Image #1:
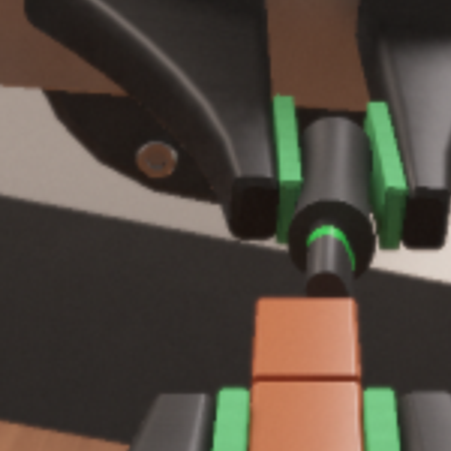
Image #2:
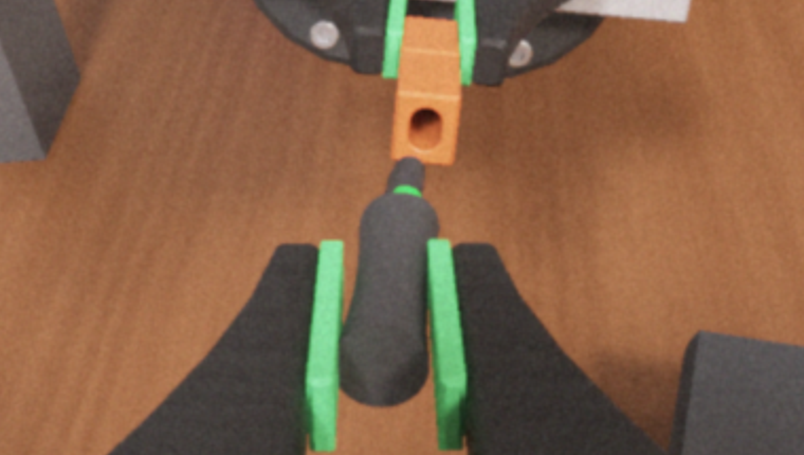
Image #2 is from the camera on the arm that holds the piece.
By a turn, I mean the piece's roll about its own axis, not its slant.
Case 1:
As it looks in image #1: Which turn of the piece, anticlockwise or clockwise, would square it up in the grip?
Clockwise
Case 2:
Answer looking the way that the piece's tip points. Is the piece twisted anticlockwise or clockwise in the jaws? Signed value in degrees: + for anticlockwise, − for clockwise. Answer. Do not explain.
-27
